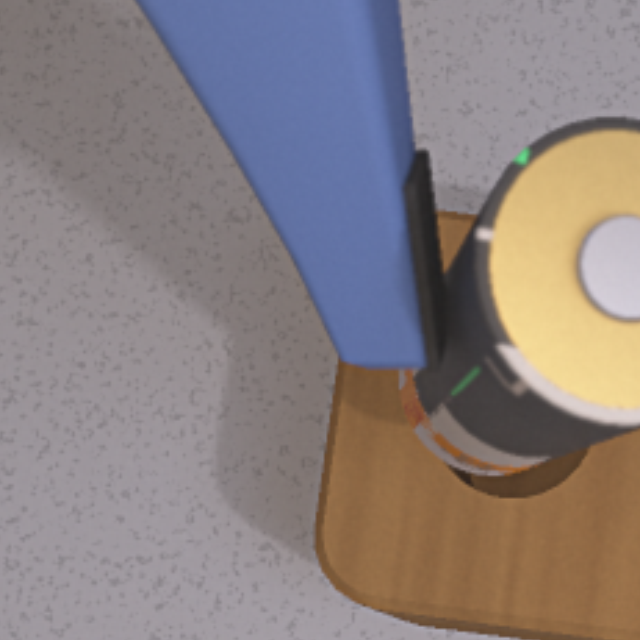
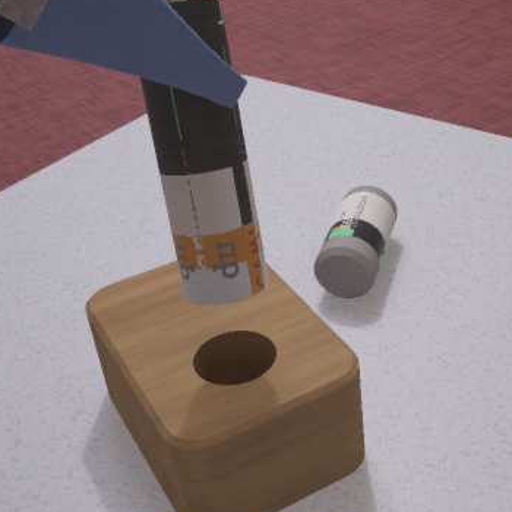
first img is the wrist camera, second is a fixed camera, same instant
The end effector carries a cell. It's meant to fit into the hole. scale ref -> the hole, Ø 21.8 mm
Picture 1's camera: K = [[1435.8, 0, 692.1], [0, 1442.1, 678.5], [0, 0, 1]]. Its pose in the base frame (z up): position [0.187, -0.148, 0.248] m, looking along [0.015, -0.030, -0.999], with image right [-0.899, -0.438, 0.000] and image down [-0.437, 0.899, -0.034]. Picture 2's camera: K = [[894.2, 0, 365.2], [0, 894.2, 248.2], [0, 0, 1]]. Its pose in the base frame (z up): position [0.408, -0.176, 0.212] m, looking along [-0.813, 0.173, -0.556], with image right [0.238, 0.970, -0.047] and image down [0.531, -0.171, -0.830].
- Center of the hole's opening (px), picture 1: (513, 415)
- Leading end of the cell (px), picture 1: (490, 384)
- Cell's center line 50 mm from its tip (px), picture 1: (571, 316)
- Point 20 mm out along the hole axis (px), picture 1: (492, 378)
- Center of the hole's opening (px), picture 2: (234, 356)
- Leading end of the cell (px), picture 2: (227, 290)
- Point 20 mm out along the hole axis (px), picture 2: (224, 295)
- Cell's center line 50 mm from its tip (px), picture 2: (189, 88)
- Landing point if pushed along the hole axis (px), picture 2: (237, 355)
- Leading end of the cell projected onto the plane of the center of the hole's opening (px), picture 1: (513, 422)

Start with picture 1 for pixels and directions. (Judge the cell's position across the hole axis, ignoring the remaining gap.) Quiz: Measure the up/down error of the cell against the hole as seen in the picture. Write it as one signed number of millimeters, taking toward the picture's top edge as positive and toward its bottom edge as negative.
-0.9 mm

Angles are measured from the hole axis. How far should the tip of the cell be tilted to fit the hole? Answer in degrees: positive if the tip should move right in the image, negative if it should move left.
+16°

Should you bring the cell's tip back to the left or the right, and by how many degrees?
The right, 16°

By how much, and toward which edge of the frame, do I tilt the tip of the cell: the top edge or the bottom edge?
7° toward the bottom edge

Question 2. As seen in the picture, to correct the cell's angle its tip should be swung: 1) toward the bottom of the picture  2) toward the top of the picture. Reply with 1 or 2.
1

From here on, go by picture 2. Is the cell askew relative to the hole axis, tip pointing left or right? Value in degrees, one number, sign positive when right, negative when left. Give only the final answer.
1

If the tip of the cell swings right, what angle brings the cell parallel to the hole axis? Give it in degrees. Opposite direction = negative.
-1
